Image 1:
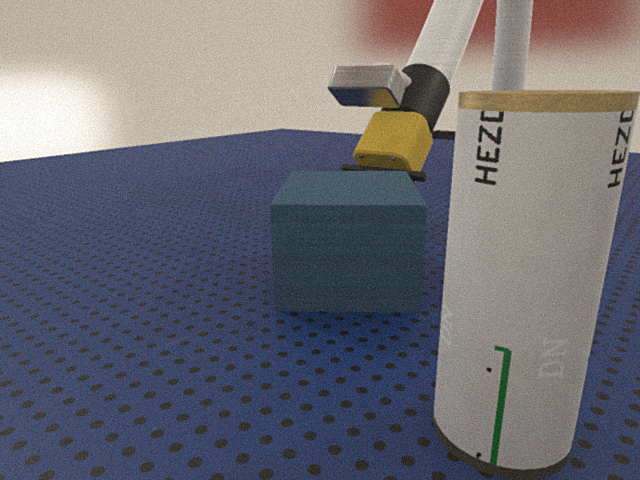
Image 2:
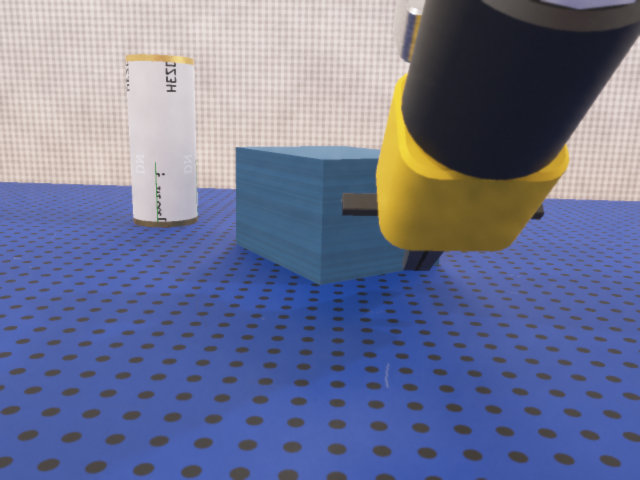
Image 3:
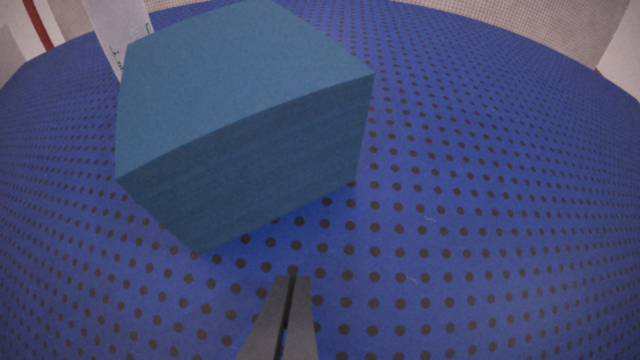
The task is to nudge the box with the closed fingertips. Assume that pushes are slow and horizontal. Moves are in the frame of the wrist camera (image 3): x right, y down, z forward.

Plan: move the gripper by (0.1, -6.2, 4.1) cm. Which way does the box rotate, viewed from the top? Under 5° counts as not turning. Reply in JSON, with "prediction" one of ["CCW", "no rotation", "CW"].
{"prediction": "CCW"}
